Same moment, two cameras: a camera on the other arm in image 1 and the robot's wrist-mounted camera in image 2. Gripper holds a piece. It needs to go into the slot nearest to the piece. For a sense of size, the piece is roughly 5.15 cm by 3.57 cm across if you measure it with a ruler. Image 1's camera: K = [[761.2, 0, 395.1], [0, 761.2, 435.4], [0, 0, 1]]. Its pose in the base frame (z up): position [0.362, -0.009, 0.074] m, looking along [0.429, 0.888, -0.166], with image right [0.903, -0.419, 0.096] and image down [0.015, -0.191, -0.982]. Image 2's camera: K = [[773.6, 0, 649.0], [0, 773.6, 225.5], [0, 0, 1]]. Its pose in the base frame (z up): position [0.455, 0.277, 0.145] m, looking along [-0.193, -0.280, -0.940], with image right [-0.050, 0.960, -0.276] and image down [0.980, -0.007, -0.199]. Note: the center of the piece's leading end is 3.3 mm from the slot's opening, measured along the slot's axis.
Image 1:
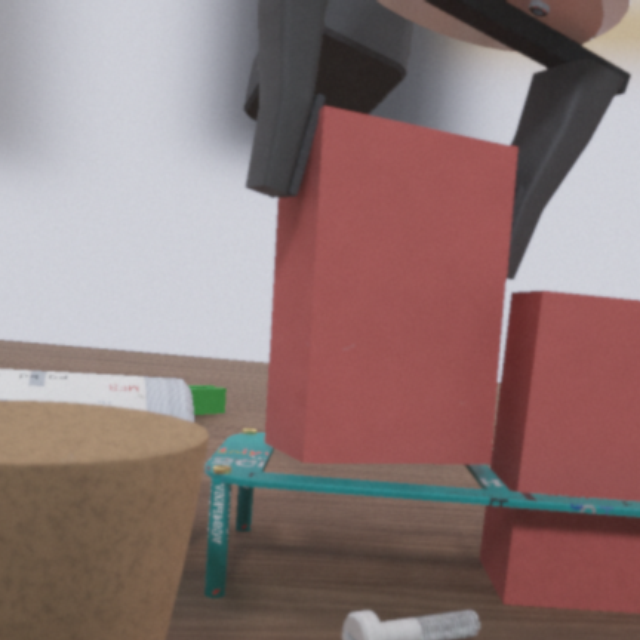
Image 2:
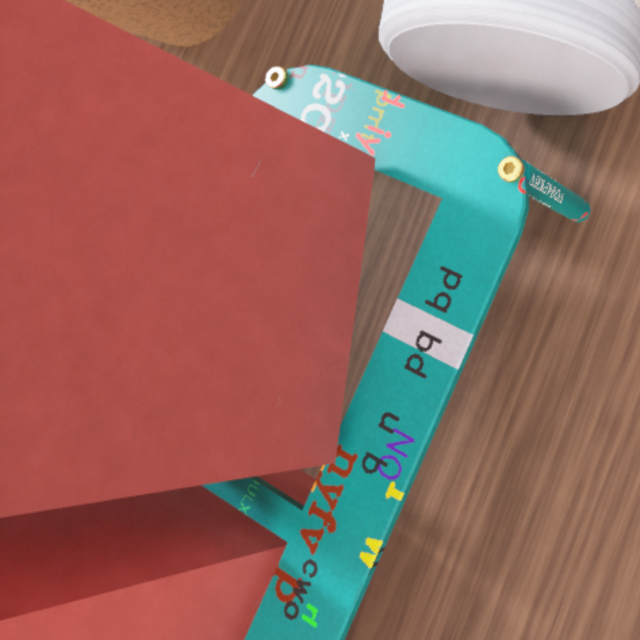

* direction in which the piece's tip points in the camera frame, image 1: [-0.07, 0.99, 0.11]
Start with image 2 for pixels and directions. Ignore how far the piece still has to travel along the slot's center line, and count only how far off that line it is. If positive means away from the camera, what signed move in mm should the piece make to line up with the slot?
-1.8 mm
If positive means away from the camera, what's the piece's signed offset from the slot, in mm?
+1.8 mm
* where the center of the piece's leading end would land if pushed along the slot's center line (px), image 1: (373, 465)
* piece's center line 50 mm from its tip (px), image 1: (387, 265)
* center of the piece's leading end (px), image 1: (374, 453)
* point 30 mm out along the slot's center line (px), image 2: (133, 284)
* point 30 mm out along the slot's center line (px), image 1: (383, 354)
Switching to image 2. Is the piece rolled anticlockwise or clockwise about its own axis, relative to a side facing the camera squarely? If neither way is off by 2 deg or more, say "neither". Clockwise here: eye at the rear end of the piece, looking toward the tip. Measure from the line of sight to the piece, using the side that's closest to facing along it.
anticlockwise
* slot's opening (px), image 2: (286, 306)
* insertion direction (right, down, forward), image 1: [-0.10, 0.98, 0.17]
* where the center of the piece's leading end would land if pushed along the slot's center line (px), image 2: (278, 302)
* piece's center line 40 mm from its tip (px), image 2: (43, 267)
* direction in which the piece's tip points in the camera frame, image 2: [0.21, 0.20, 0.96]
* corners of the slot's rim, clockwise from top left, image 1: (275, 441), (463, 457), (488, 489), (261, 471)
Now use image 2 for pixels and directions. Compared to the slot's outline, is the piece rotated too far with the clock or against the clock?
against
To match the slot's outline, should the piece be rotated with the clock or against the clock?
with
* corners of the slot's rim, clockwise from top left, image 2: (271, 126), (442, 198), (302, 510), (139, 407)
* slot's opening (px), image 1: (373, 463)
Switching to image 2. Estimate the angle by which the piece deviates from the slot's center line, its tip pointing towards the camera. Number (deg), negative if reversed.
-3.8
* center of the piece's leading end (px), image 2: (264, 300)
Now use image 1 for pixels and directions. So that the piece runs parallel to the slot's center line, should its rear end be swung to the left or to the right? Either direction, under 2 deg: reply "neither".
neither
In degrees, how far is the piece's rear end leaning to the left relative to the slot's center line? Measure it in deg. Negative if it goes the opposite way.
1.4
